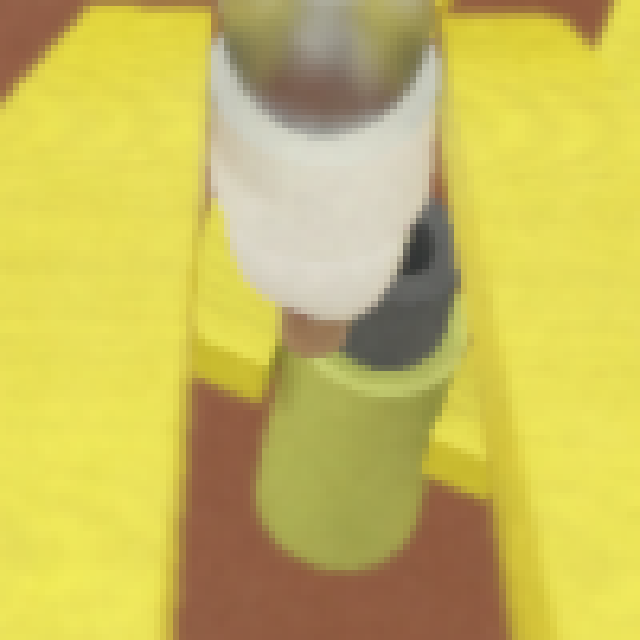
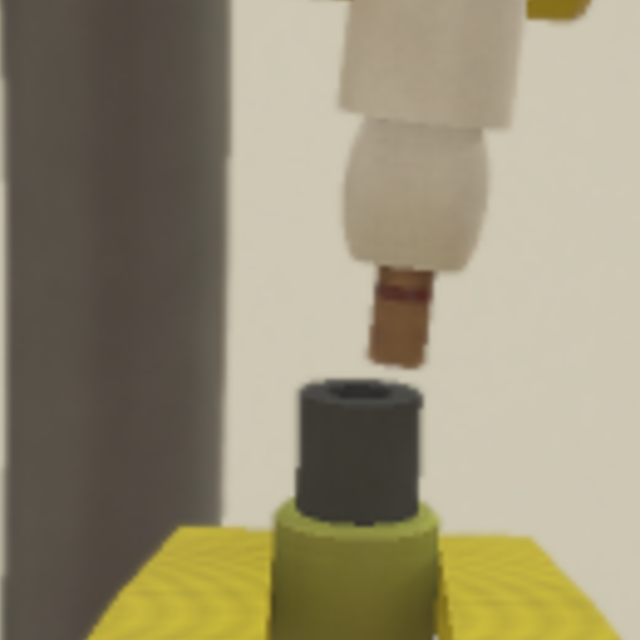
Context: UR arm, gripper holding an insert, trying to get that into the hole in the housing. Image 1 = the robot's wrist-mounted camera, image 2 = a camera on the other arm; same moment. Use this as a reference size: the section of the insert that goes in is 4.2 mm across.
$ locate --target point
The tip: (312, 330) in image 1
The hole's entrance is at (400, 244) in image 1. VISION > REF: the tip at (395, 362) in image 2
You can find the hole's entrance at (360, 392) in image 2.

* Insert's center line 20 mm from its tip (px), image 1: (320, 148)
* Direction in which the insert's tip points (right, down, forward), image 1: [0.00, 0.67, 0.74]
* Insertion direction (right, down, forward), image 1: [-0.09, 0.67, 0.73]
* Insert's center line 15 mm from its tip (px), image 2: (419, 158)
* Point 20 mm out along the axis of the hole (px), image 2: (369, 105)
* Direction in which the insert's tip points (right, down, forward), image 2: [-0.11, 0.99, 0.12]
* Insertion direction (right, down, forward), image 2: [-0.03, 0.99, 0.16]
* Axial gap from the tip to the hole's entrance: 0 mm
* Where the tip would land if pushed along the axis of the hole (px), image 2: (395, 367)
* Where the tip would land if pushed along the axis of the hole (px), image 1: (312, 333)
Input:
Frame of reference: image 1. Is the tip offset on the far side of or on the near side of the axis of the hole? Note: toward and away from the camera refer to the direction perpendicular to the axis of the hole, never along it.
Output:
Near side
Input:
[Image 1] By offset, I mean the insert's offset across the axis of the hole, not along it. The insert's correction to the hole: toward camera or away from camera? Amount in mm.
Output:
Away from camera, 8 mm.
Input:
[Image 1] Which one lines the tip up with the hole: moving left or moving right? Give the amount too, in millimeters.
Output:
Right, 4 mm
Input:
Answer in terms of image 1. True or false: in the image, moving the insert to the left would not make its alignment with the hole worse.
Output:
False
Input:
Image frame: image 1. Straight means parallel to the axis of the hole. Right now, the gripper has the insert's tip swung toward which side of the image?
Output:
Right
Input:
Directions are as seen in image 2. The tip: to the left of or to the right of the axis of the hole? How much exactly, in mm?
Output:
Right, 2 mm
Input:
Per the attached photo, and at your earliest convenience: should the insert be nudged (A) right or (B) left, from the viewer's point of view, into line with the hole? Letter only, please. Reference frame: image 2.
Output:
B
